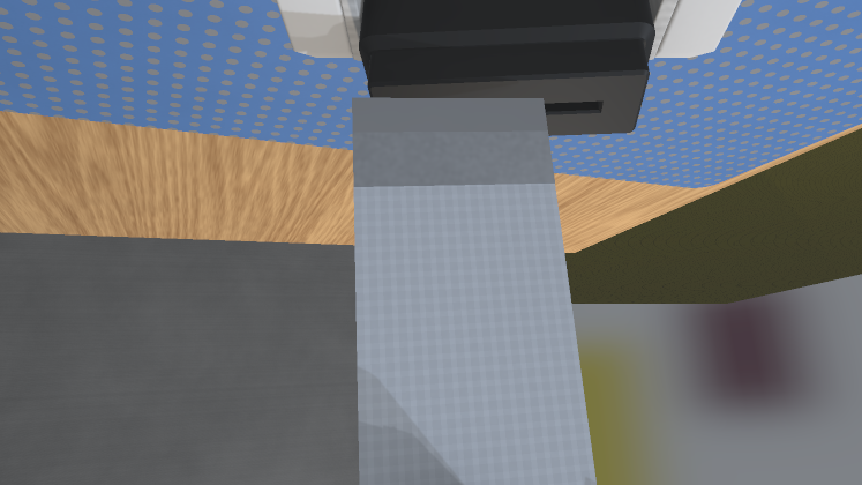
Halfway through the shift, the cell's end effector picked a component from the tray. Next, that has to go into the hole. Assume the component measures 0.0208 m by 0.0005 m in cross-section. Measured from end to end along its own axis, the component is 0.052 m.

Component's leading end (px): (449, 99)
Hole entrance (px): (507, 111)
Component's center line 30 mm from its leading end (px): (473, 390)
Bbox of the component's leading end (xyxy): [355, 97, 540, 100]
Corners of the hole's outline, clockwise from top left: (415, 110), (600, 102), (598, 111), (417, 118)
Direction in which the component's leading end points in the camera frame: [-0.08, -0.93, 0.36]
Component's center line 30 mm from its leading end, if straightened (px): (445, 380)
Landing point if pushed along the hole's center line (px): (450, 73)
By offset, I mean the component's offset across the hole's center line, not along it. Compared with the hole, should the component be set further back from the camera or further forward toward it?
Further back
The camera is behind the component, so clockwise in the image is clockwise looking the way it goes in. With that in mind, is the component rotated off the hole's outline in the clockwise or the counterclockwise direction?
It's rotated off in the clockwise direction.
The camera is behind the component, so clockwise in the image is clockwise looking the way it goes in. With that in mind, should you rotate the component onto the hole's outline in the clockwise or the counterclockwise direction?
Rotate it in the counterclockwise direction.
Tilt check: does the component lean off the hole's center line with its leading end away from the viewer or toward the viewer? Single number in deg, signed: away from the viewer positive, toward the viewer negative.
-11
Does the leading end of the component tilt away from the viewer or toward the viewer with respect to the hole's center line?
Toward
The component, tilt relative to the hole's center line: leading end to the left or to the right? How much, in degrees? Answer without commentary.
Left, 4°
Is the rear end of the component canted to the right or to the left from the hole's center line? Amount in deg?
Right, 4°
